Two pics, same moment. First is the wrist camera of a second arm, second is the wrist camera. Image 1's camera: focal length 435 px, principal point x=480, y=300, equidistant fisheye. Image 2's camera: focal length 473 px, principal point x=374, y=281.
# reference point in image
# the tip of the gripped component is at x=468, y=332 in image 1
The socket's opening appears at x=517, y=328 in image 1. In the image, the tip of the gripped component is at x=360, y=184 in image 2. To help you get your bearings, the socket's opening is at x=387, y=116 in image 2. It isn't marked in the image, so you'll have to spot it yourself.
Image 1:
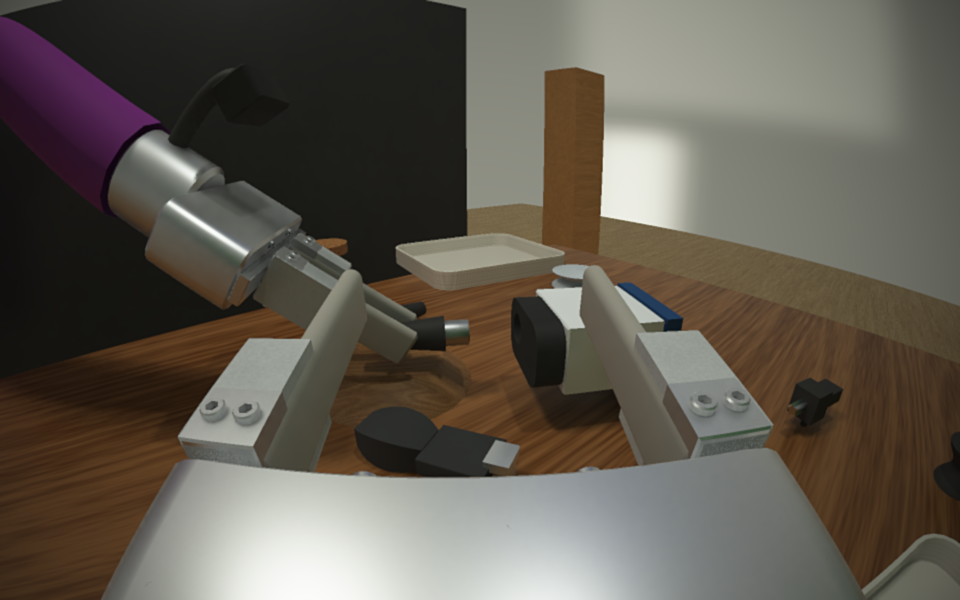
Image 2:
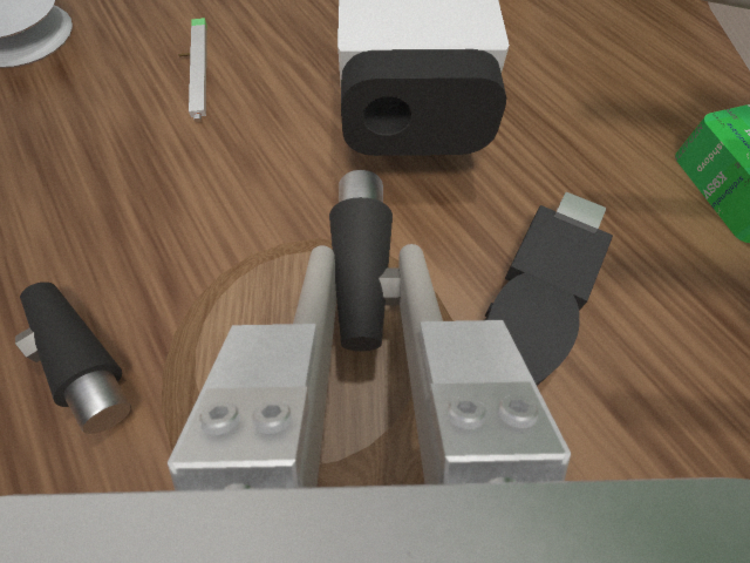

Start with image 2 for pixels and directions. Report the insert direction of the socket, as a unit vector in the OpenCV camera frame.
[-0.02, -0.88, 0.48]
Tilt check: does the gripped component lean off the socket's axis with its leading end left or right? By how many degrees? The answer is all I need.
0.2° right
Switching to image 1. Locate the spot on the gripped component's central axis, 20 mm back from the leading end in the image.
x=435, y=334
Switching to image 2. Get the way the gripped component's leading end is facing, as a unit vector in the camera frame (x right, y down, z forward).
[-0.02, -0.88, 0.47]
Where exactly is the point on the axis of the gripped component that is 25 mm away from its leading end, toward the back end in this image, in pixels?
x=361, y=243
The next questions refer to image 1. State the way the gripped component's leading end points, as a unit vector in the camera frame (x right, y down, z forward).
[0.99, -0.05, 0.13]
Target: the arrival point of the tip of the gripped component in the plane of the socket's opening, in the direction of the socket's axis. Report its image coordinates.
x=513, y=329
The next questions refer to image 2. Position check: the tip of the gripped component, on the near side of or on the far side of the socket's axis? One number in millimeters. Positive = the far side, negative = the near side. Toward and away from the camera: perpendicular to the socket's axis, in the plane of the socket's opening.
4.8
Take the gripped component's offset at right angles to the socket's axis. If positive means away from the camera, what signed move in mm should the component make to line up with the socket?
-4.8 mm
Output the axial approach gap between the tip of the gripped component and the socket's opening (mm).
27.7
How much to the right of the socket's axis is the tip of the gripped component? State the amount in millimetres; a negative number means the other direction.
-10.2
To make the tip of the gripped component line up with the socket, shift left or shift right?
Right
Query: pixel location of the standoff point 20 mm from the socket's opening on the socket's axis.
x=389, y=157
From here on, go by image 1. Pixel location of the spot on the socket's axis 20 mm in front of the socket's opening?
x=483, y=330
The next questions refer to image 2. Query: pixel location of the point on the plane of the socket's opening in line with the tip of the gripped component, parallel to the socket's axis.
x=360, y=127
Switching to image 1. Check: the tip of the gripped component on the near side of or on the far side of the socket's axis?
Far side
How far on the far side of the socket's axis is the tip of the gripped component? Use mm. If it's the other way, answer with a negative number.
11.3
